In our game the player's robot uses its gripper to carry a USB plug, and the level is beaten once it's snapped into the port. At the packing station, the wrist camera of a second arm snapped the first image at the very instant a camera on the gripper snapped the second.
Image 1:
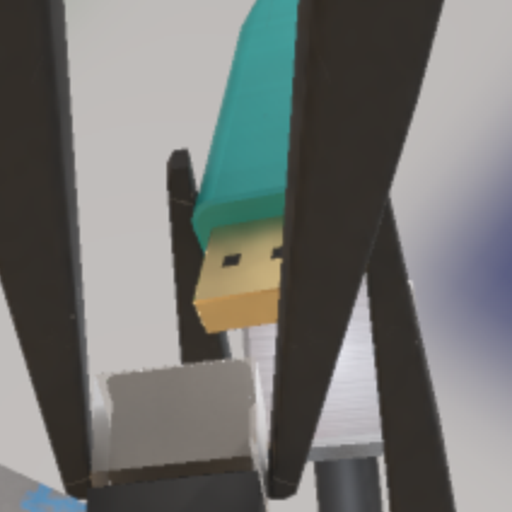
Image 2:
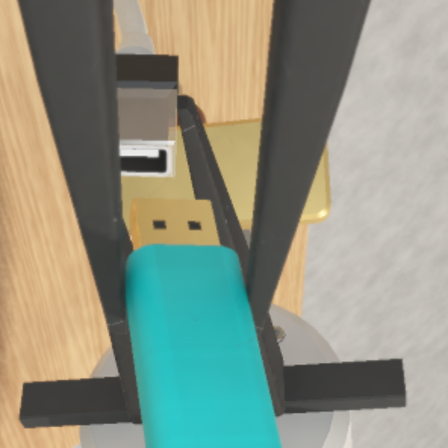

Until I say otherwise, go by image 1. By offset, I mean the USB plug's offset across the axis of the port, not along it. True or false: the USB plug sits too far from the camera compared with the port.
True
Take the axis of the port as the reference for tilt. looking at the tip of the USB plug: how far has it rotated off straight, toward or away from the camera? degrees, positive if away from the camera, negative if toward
+2°
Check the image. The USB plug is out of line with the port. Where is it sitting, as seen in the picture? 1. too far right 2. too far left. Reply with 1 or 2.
1
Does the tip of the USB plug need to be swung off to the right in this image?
Yes.
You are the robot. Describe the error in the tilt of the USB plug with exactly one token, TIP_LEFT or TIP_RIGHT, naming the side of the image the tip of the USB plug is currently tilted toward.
TIP_LEFT
